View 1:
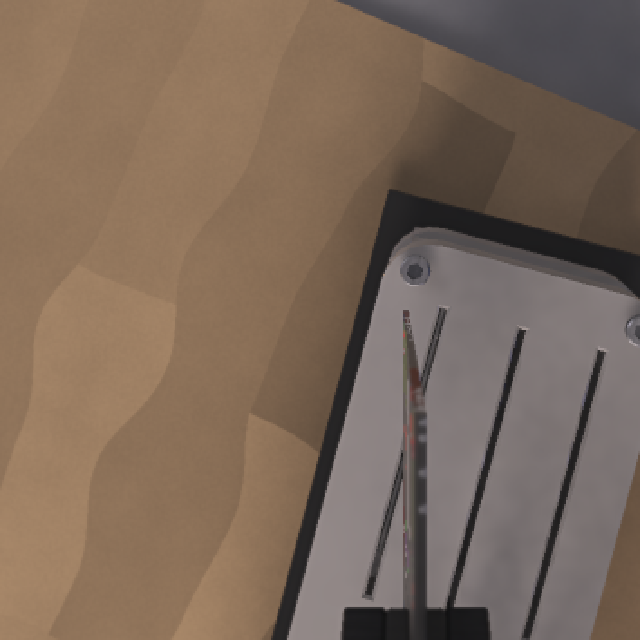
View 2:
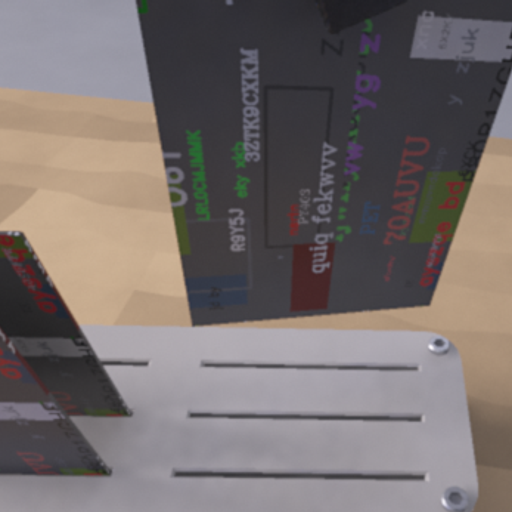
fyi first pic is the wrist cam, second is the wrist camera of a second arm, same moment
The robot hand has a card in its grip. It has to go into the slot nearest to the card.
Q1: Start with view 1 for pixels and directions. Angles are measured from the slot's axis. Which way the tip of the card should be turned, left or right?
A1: It should be turned to the right.

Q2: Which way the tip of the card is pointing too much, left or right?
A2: It points too much to the left.

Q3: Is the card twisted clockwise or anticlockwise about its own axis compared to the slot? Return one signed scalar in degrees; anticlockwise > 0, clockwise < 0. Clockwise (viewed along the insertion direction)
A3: 15

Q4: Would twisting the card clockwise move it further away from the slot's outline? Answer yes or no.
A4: No

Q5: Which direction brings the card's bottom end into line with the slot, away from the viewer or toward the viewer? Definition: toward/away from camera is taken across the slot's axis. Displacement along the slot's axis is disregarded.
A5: away

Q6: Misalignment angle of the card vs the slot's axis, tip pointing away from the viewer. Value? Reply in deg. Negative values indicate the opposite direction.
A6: 7

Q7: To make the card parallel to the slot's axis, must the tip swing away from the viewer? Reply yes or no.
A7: no
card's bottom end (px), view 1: (405, 478)
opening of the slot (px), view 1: (405, 452)
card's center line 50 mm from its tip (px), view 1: (411, 603)
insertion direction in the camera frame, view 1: [0.03, 0.00, 1.00]
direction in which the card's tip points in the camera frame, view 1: [-0.02, 0.12, 0.99]
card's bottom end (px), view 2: (317, 314)
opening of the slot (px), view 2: (311, 365)
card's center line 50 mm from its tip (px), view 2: (341, 92)
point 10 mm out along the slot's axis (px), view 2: (308, 339)
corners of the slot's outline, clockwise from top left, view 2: (207, 361), (414, 365), (415, 369), (206, 365)
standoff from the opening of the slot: 19 mm
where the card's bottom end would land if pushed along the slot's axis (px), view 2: (321, 365)
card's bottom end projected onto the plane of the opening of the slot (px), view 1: (409, 438)

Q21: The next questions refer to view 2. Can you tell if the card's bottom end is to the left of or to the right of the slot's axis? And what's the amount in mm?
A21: right, 3 mm

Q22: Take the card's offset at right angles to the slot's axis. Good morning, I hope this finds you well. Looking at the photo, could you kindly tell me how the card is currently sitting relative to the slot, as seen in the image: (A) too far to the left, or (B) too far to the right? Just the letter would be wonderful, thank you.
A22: B
